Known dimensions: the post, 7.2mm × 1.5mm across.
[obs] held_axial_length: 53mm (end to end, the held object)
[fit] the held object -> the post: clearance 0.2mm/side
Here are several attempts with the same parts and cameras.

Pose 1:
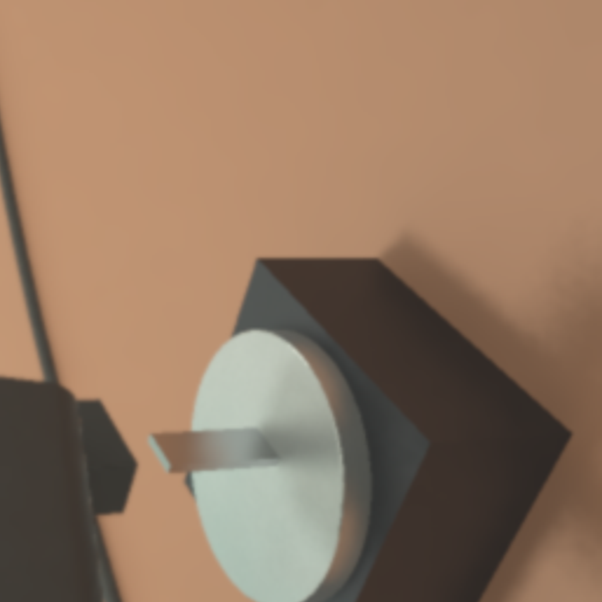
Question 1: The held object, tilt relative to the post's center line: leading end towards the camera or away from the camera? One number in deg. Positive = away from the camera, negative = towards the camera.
0

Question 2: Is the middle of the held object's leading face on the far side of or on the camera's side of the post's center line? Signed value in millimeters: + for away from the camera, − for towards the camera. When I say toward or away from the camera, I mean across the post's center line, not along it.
0.0

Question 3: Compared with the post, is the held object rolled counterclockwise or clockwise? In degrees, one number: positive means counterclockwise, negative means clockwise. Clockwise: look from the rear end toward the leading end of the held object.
0

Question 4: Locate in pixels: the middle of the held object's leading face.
(112, 454)

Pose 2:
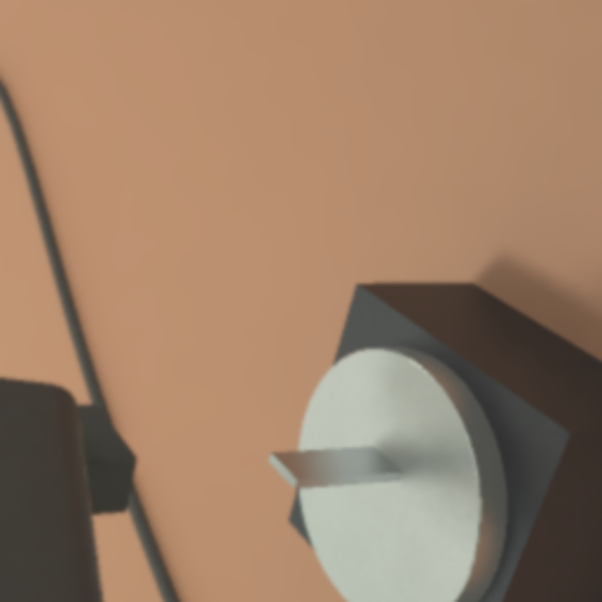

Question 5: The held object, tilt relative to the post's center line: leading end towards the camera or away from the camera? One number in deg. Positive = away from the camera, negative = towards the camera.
0

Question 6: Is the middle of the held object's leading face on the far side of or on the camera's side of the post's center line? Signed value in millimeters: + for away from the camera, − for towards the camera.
+5.6

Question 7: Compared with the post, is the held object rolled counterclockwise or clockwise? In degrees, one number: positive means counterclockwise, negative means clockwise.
0

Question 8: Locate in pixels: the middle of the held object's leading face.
(111, 456)

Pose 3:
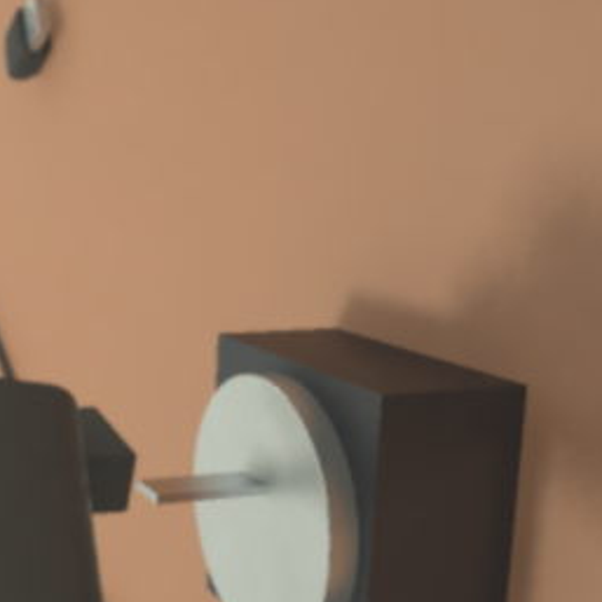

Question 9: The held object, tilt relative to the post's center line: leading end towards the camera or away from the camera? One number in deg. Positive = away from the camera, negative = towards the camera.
+3

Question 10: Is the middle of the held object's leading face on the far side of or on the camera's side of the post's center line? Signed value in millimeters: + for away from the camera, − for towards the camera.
-5.8

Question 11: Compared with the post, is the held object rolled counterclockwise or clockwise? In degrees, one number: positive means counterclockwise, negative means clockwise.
-13

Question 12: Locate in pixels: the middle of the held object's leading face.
(111, 457)

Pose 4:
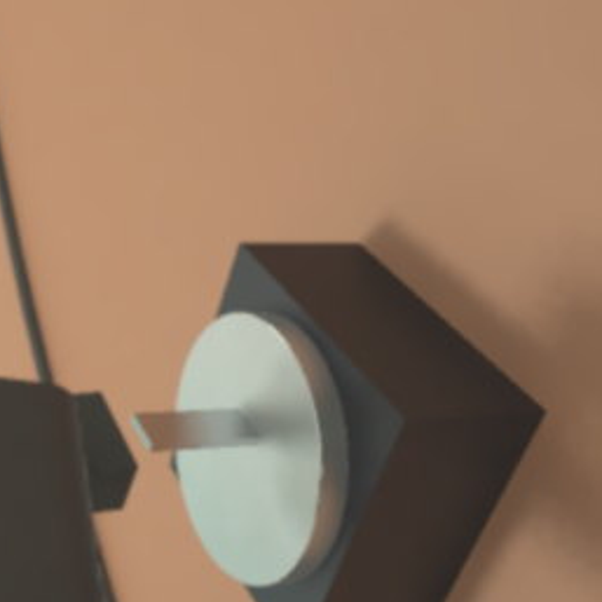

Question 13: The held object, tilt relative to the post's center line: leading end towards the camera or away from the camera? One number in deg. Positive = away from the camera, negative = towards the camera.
0

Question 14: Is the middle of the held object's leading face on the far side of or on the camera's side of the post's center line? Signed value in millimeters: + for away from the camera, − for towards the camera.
-2.6

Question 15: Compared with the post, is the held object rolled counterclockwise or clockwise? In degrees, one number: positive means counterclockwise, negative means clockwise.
-8

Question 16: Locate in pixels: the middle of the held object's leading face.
(112, 449)

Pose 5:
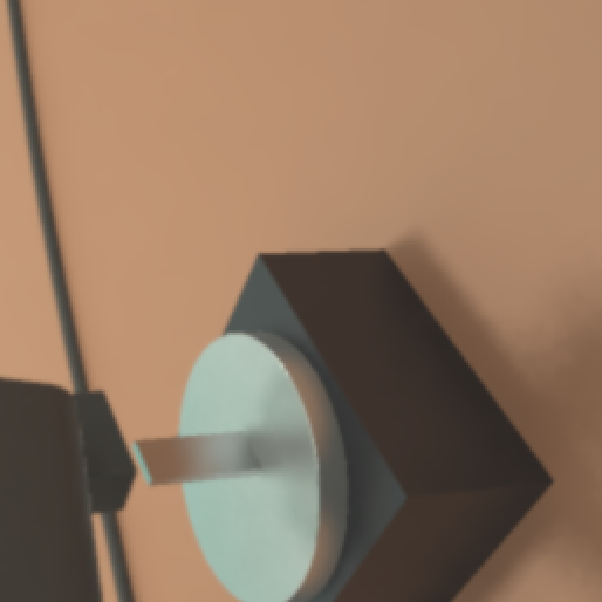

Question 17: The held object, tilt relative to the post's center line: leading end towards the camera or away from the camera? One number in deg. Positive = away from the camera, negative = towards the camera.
-2

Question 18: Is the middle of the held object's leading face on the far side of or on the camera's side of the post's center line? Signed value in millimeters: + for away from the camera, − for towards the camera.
-3.1

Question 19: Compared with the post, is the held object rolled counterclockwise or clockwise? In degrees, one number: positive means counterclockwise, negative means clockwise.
0

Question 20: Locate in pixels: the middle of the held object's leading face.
(114, 449)

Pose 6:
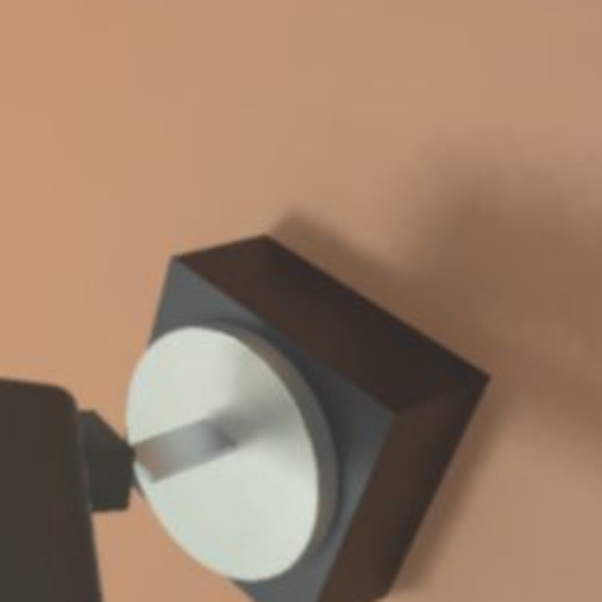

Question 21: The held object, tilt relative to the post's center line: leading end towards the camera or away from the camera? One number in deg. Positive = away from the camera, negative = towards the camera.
-11

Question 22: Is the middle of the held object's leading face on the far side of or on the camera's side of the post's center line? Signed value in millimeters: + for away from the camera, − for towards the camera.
-4.9

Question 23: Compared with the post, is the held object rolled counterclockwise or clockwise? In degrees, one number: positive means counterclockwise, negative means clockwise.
+15

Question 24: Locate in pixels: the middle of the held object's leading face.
(111, 458)

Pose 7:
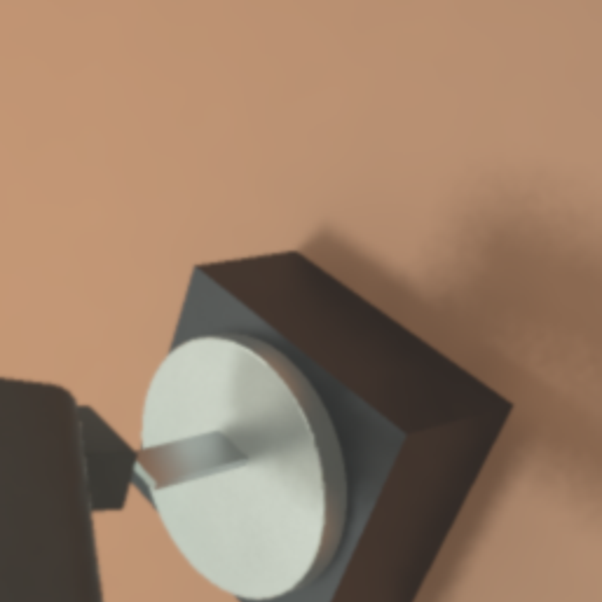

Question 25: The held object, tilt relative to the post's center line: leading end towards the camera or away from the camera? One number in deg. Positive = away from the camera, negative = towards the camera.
-2

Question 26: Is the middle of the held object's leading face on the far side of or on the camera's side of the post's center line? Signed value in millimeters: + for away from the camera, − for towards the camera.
-1.7

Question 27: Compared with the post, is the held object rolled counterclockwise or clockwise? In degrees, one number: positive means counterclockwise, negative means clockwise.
+10

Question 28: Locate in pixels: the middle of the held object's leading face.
(106, 456)
